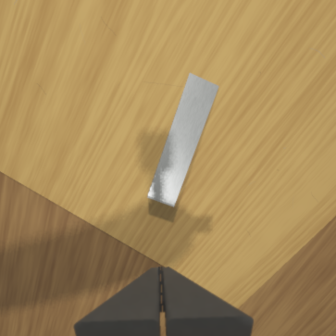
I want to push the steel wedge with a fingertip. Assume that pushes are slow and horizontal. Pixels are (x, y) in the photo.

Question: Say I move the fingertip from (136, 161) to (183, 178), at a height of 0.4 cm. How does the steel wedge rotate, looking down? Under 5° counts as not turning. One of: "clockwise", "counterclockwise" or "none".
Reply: counterclockwise
